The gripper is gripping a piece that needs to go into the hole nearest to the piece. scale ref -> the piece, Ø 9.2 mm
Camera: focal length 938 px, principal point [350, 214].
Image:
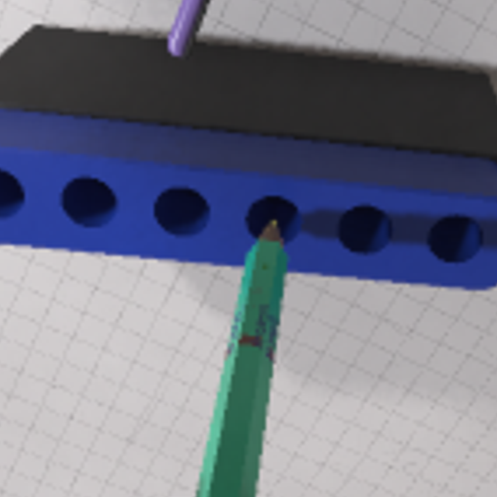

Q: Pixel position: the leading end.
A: [273, 221]

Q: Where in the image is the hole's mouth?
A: [273, 221]

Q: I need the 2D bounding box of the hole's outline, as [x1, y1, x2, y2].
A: [245, 195, 302, 245]

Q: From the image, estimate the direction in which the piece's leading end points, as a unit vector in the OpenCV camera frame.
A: [0.01, -0.46, 0.89]

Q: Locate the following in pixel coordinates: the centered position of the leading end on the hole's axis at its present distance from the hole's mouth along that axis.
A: [273, 221]

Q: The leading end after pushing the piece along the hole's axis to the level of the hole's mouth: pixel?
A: [273, 221]

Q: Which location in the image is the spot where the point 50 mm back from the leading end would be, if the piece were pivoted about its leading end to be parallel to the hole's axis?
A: [253, 340]

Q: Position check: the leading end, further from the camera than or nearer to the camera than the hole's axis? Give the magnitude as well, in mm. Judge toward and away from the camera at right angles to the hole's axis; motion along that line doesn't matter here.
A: 0.0 mm

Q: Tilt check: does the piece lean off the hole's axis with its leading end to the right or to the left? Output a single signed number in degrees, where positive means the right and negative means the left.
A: 0.0

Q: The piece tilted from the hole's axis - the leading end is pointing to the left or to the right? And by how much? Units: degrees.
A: 0.0°
